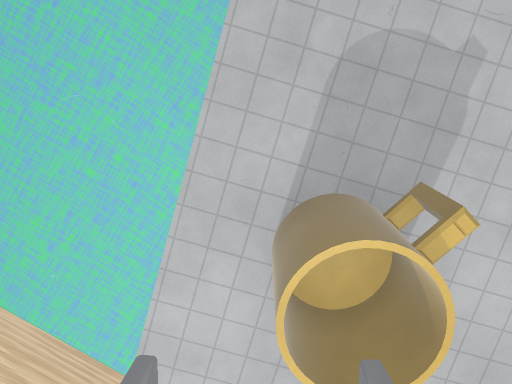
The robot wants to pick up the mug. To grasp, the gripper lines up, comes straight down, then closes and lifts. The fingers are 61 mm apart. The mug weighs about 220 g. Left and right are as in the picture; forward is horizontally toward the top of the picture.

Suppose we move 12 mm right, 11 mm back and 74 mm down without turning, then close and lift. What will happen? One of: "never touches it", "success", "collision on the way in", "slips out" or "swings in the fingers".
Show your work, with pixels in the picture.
Open fingertips: [220, 304] and [352, 307]
Their height above the table: 79 mm
Way in: clear.
The fingers overlap it by 13 mm from their tips.
Width at the pads: 3 mm
Once gripped, the pads press on it head-on.
Weight: about 220 g
Center of mass: [353, 271], 41 mm horizontally from the middle of where it's gripped
The pads can hold that.
Answer: success

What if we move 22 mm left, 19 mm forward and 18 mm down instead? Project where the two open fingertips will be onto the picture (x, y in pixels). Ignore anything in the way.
[100, 294] and [282, 297]

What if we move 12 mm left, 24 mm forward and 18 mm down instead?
[131, 281] and [316, 284]

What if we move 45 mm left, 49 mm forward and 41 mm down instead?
[54, 191] and [219, 194]

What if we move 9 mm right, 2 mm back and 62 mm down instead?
[209, 296] and [350, 299]
